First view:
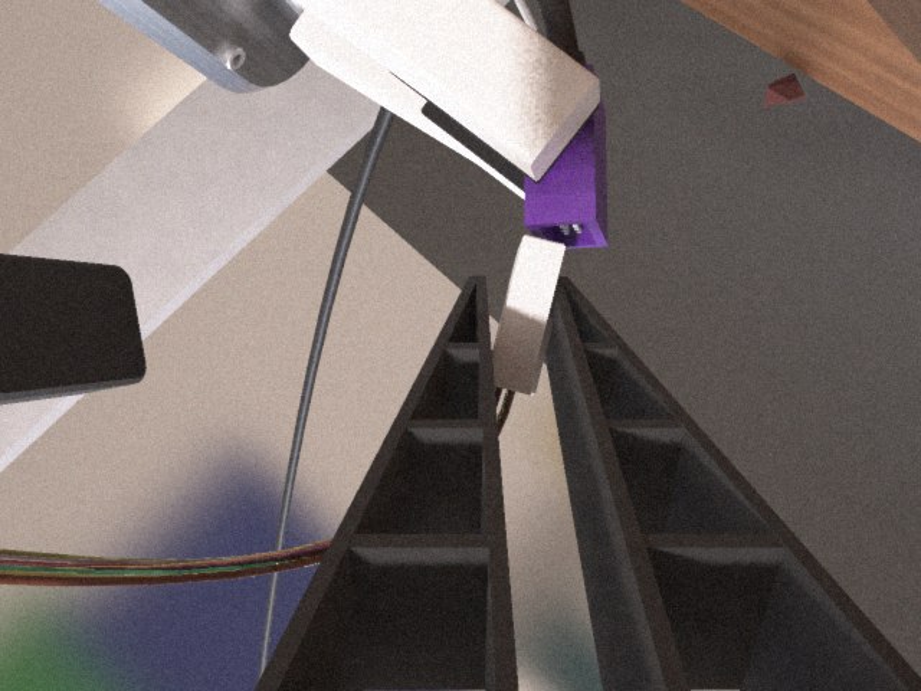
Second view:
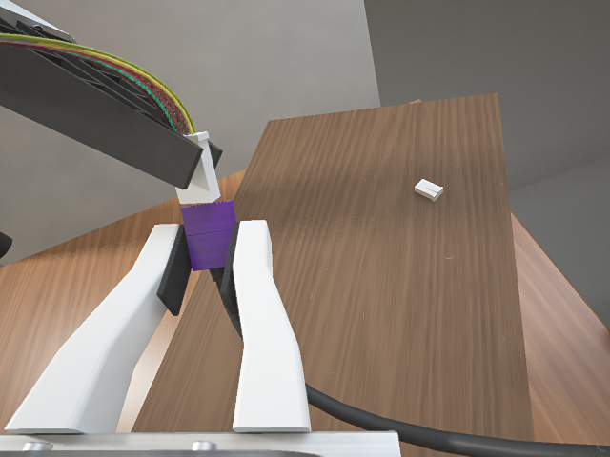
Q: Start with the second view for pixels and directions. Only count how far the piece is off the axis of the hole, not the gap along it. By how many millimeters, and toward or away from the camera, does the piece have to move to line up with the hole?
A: 3.9 mm away from the camera.
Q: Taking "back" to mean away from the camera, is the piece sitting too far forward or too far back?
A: too far forward
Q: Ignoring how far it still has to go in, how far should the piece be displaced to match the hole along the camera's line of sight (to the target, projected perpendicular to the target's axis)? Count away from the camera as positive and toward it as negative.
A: +3.9 mm
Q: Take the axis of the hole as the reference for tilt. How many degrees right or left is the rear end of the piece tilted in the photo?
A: 4° left.
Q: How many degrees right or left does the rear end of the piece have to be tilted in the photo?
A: 4° right.
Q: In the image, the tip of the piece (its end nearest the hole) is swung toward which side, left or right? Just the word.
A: right
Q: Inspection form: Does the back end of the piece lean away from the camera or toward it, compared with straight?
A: The back end leans 14° toward the camera.
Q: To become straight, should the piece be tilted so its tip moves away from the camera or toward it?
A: It should be tilted so its tip moves toward the camera.
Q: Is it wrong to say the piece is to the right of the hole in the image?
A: Yes
